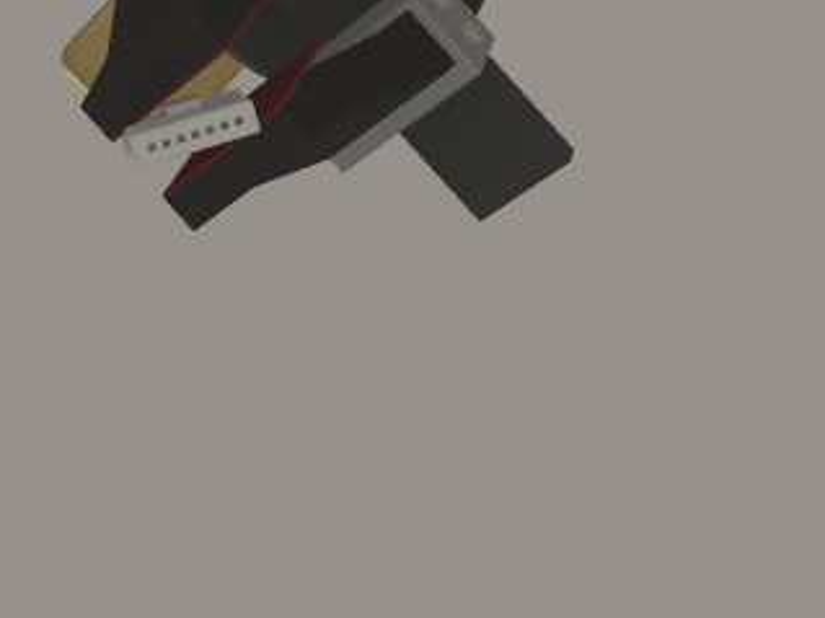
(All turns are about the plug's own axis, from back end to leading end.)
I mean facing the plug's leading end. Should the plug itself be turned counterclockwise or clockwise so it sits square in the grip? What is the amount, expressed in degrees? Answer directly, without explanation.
Counterclockwise, 25°

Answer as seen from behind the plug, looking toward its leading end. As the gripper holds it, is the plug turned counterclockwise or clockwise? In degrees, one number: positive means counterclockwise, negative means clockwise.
25
